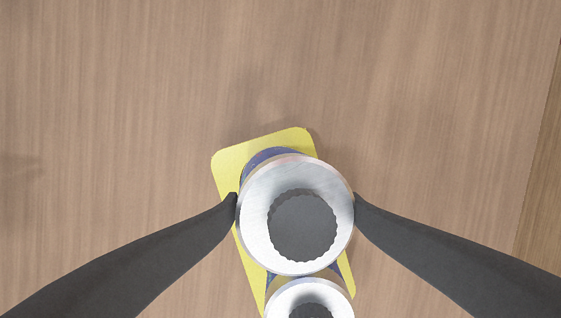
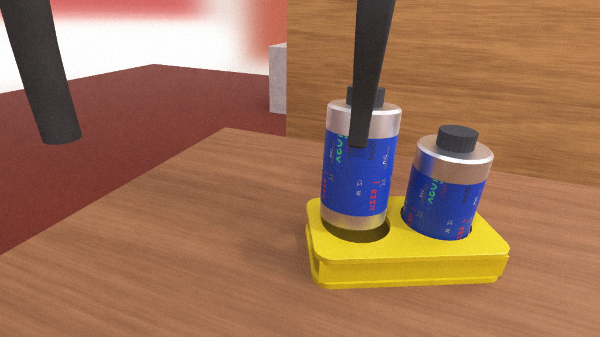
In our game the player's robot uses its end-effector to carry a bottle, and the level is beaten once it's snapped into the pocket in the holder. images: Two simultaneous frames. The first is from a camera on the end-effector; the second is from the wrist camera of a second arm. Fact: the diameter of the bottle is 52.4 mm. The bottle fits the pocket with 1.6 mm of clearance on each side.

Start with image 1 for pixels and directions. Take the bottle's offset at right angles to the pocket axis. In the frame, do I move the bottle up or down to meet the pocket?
down
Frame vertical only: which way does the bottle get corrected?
Toward the bottom
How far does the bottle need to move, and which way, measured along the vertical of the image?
4 mm toward the bottom
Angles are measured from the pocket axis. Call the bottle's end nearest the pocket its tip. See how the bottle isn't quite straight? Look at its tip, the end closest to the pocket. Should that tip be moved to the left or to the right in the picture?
Right
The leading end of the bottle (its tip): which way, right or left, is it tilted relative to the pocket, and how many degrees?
Left, 6°
